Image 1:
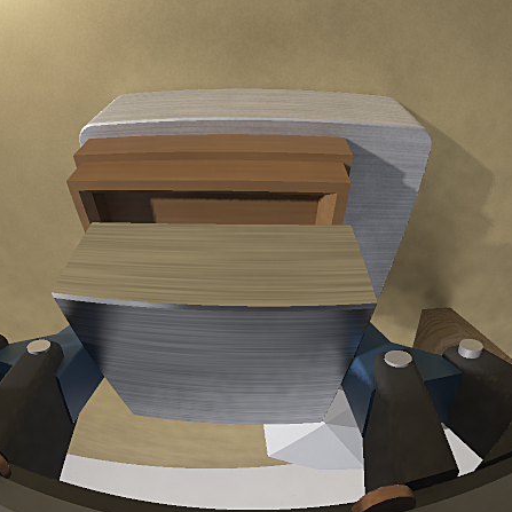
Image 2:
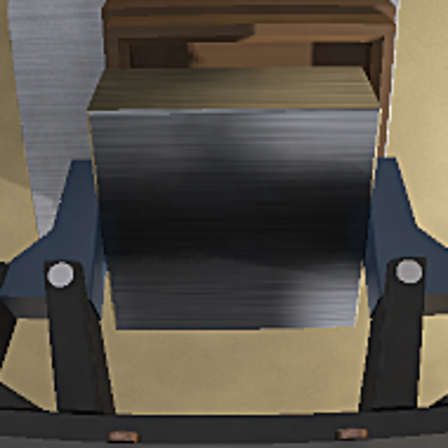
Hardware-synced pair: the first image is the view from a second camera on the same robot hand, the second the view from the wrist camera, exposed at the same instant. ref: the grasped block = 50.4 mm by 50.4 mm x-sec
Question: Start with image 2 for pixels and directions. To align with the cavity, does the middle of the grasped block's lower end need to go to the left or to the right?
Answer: Right
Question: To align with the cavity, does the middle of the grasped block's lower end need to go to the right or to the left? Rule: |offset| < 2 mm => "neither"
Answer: Right
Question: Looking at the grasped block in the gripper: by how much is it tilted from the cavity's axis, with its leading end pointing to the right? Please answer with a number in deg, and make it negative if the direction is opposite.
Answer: 1
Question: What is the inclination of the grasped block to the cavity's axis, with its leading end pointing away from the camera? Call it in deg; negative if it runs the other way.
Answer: -3
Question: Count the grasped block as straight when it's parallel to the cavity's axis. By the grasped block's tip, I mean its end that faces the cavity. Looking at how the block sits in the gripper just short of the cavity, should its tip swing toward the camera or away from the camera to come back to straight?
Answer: Its tip should swing 3° away from the camera.
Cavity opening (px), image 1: (210, 281)
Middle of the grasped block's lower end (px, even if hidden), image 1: (223, 308)
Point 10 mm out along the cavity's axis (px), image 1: (205, 313)
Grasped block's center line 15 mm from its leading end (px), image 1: (218, 363)
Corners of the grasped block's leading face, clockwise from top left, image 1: (96, 222), (347, 225), (313, 359), (147, 354)
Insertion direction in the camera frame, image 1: [0.03, -0.61, 0.79]
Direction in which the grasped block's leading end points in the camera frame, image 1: [0.01, -0.57, 0.82]
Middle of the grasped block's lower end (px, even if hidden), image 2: (233, 178)
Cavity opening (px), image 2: (251, 156)
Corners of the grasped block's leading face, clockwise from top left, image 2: (107, 70), (358, 68), (340, 267), (127, 270)
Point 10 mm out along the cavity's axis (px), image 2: (254, 177)
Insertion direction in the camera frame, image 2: [-0.06, -0.43, 0.90]
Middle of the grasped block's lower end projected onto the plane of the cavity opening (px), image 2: (232, 159)
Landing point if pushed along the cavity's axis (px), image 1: (226, 280)
